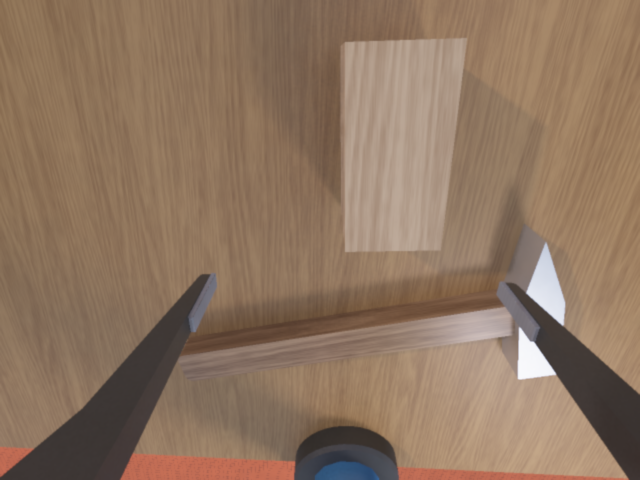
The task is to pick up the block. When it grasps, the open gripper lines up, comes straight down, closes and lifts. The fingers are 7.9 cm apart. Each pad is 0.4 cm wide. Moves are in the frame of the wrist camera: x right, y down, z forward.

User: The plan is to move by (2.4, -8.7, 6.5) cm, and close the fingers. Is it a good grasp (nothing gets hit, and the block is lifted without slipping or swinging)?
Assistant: Yes.

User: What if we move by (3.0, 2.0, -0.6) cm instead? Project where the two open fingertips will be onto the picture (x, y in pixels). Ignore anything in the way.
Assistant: (324, 358) and (622, 367)

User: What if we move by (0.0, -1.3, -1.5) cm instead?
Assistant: (199, 232) and (527, 241)
